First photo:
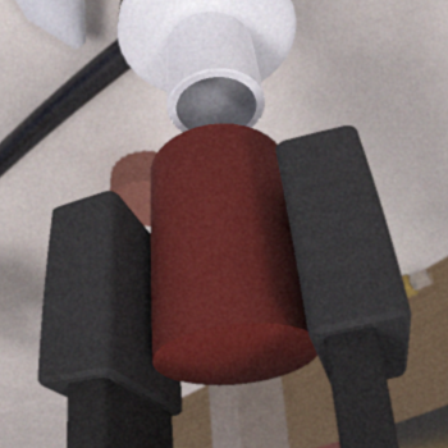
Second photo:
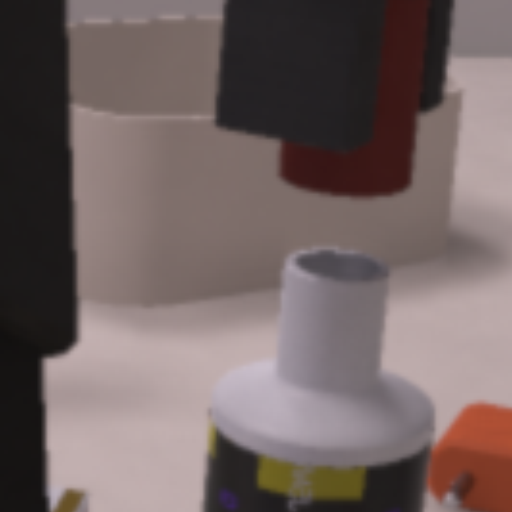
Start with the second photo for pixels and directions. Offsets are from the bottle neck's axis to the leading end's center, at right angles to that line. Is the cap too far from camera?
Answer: No
